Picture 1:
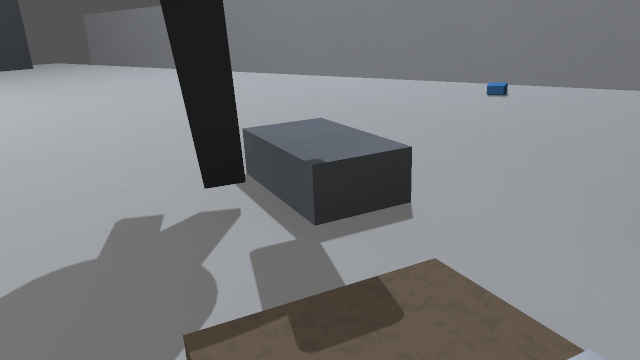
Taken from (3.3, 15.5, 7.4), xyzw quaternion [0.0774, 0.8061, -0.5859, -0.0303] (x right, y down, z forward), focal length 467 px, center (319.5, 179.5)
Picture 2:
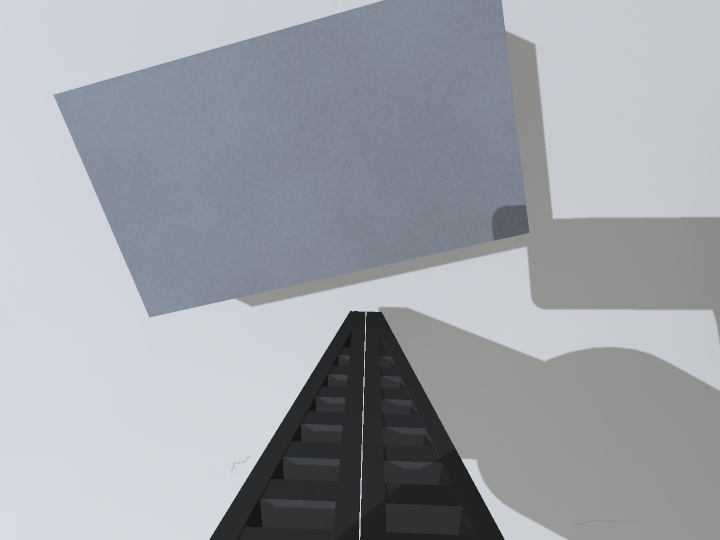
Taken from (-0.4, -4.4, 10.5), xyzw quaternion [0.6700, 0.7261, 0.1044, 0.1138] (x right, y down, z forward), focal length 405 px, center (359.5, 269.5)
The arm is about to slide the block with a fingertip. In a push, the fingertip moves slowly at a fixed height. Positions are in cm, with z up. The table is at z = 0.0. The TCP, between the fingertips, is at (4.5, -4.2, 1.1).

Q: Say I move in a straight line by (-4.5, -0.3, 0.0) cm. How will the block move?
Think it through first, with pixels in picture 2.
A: The push goes from (365, 341) to (366, 161).
In picture 2, it goes mostly up.
The center of mass is at (309, 162).
The push's line passes right of the center of mass.
Pushing up, right of the center of mass, turns it counterclockwise.
Answer: It slides, and turns counterclockwise by about 20° (seen from above).

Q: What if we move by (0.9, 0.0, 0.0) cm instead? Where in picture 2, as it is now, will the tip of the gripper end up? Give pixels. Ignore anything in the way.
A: (362, 370)

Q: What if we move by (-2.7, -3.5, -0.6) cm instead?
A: (234, 222)

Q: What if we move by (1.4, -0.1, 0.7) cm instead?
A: (357, 403)
